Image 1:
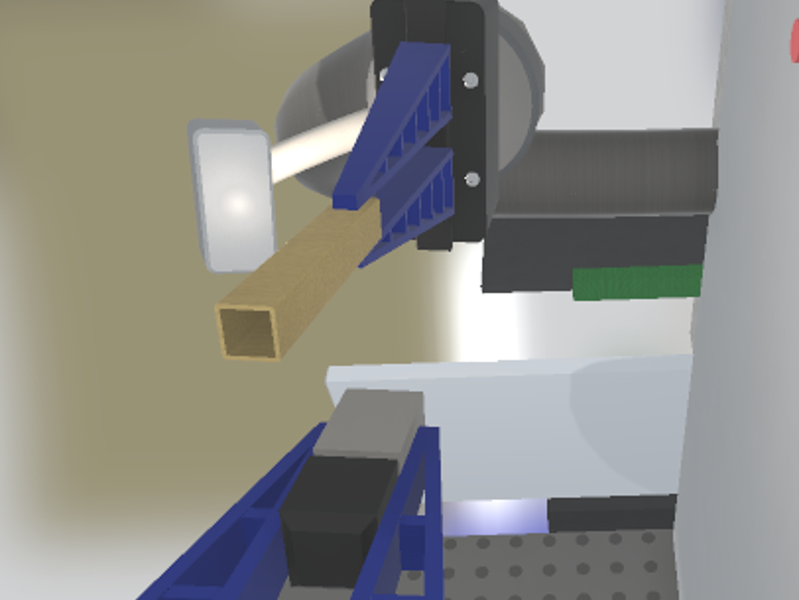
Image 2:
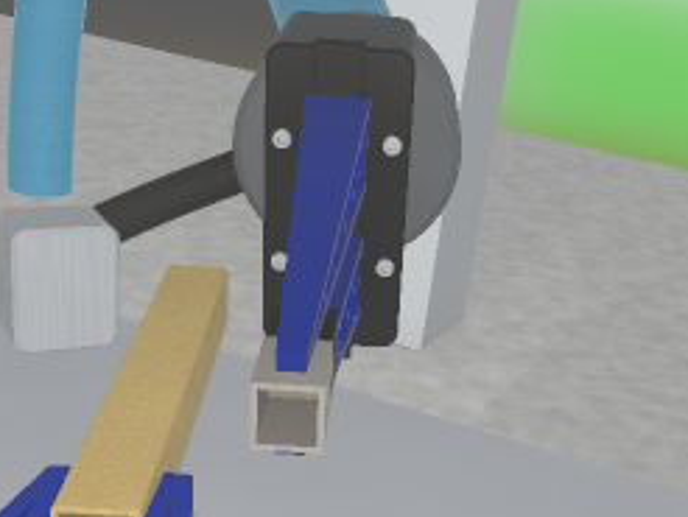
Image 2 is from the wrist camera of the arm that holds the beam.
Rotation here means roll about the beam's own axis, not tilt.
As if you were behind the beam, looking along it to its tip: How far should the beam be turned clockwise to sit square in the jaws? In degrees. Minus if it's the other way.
0
